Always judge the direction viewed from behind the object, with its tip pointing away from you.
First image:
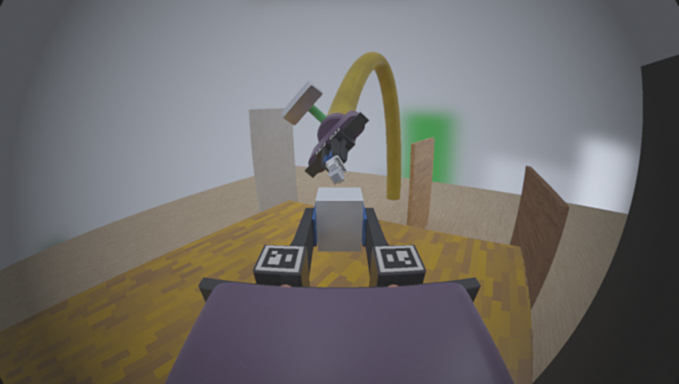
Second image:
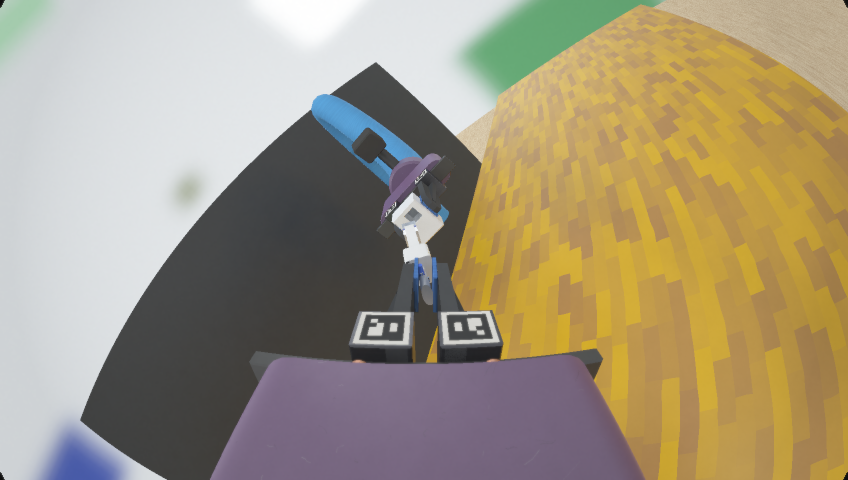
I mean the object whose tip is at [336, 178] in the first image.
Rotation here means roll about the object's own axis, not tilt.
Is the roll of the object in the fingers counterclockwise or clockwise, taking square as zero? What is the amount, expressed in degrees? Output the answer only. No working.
Counterclockwise, 13 deg
